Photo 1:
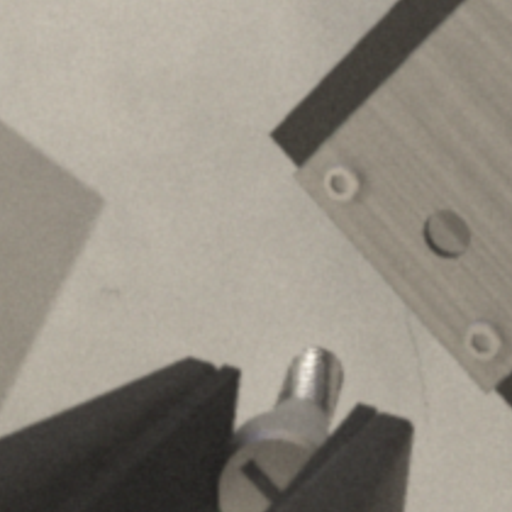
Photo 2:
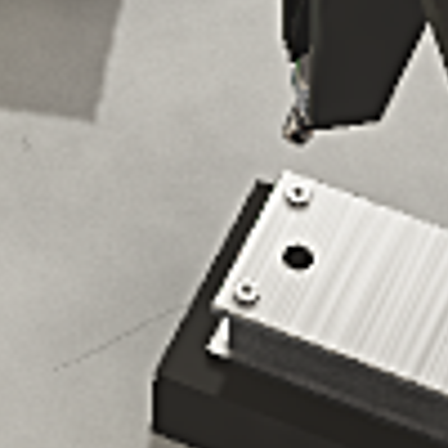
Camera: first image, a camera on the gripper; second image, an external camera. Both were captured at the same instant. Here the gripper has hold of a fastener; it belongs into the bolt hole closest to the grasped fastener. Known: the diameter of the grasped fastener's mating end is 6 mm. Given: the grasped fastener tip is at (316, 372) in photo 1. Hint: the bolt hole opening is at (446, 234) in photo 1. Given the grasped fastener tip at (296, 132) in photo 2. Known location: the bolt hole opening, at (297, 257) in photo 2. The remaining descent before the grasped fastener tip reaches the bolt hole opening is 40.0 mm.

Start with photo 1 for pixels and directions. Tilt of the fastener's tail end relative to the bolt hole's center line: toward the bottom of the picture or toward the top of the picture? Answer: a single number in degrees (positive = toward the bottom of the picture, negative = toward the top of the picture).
-3

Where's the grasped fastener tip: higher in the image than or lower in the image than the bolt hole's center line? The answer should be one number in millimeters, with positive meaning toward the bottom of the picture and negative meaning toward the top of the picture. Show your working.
Tip at (316, 372), bolt hole at (446, 234)
Gap along the axis ≈ 40.0 mm
Pushed straight in, it lands at (429, 248)
Its miss has a component of 15.8 px toward the bottom of the picture
Scale that way ≈ 7.42 px/mm
Offset = 15.8 / 7.42 = 2.1 mm
Final answer: 2.1

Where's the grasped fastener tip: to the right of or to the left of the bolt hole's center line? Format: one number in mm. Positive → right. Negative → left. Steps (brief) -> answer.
Tip at (316, 372), bolt hole at (446, 234)
Gap along the axis ≈ 40.0 mm
Pushed straight in, it lands at (429, 248)
Its miss has a component of 17.2 px left
Scale that way ≈ 7.3 px/mm
Offset = 17.2 / 7.3 = 2.4 mm
Final answer: -2.4

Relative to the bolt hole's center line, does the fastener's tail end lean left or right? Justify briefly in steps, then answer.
Tip at (316, 372)
20 mm back along its center line: (289, 456)
If it were straight, that would be at (237, 460)
The difference has a component of 50.2 px right
At about 9.98 px/mm, that's 50.2 / 9.98 = 5.0 mm
Its tail end leans asin(5.0 / 20) = 14° that way, so its tip points left
Final answer: right

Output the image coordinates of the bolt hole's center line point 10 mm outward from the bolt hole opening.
(423, 260)

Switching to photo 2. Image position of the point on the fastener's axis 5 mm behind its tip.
(301, 122)

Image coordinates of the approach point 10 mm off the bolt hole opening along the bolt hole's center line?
(301, 229)

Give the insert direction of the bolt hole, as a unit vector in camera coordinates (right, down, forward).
[-0.01, 0.58, 0.82]

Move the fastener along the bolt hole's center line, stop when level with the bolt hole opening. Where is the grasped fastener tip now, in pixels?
(284, 251)

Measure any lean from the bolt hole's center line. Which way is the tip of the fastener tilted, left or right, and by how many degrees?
Left, 9 degrees

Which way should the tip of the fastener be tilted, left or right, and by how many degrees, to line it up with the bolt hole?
Right, 9 degrees
